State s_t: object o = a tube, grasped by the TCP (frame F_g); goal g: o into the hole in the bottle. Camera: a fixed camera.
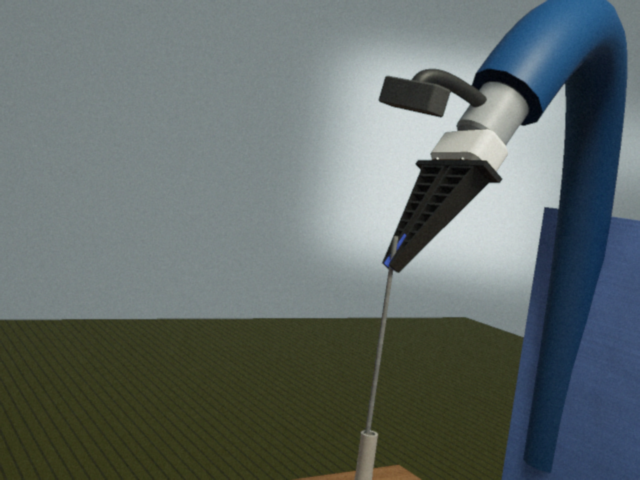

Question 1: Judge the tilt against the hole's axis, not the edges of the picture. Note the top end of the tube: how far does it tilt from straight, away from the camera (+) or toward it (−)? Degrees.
4°

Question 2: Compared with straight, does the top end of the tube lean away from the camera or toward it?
away

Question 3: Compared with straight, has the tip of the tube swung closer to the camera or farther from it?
closer

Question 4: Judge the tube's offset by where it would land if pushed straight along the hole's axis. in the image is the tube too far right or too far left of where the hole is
too far left
